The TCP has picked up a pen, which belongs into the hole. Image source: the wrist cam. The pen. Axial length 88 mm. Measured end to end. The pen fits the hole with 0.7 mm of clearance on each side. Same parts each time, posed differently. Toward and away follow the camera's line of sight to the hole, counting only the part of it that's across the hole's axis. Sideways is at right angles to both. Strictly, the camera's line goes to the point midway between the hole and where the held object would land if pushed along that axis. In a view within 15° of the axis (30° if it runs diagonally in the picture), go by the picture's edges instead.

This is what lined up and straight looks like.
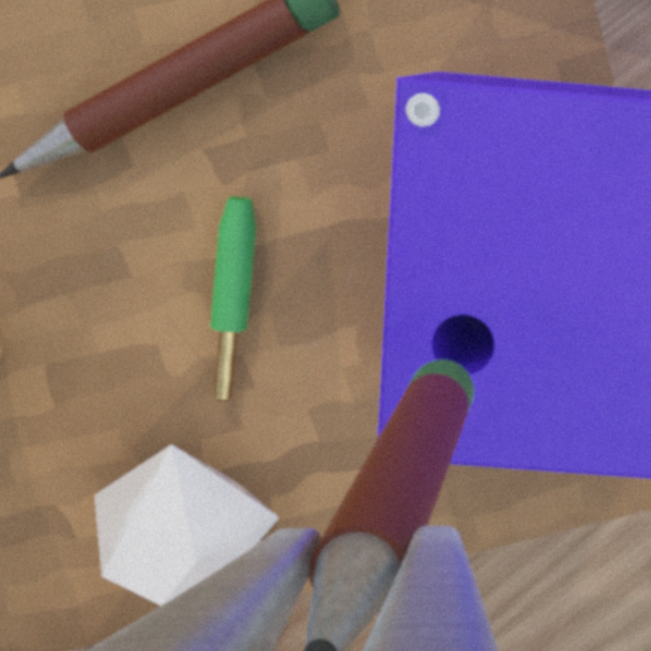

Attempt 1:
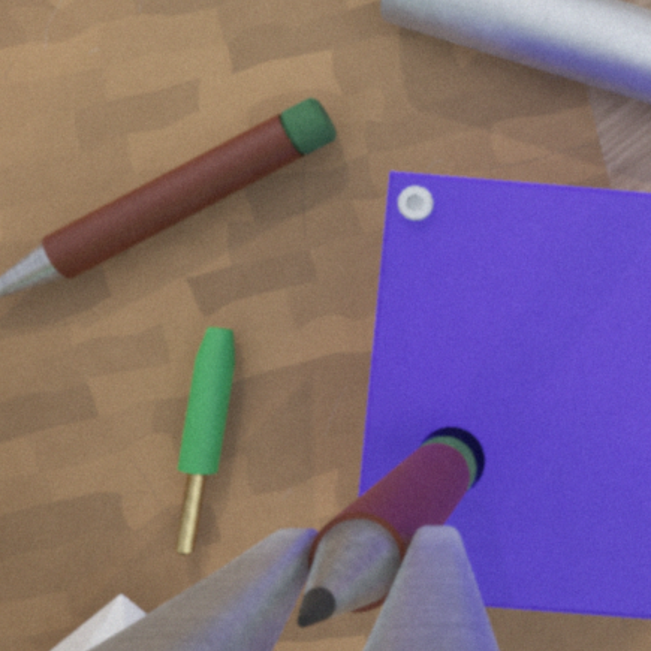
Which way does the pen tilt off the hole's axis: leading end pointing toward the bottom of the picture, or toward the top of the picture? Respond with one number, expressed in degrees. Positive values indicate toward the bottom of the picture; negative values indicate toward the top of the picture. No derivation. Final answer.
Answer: 0
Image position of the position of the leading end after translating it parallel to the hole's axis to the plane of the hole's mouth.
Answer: (450, 461)

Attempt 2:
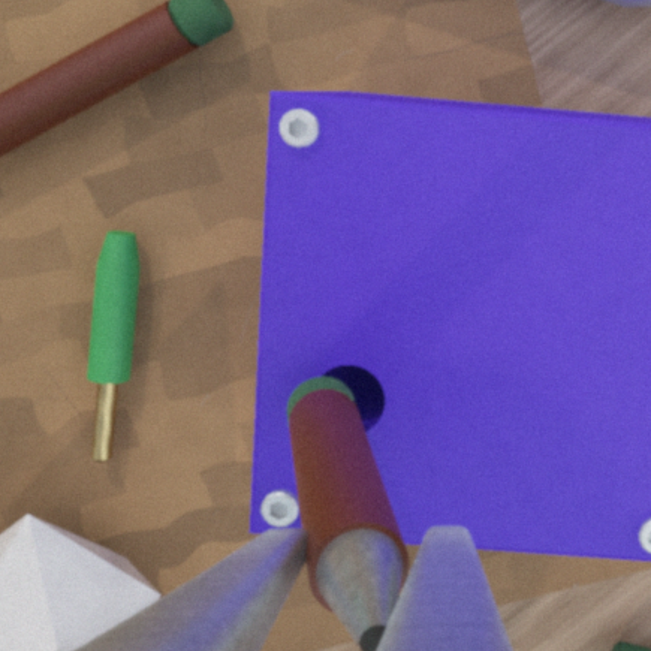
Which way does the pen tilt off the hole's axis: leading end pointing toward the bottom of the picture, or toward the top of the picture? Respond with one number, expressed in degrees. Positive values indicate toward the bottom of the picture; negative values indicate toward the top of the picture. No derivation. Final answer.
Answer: 0
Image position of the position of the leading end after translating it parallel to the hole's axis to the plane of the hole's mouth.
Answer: (322, 404)

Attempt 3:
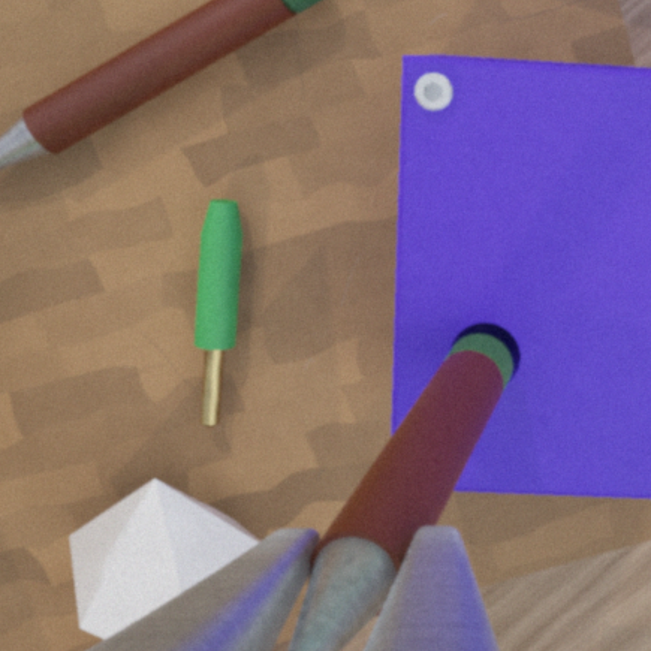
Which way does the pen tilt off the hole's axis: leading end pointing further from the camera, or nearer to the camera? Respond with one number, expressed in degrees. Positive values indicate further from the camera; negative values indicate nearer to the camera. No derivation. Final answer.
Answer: -7
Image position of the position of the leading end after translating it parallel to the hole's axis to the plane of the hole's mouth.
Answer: (483, 356)
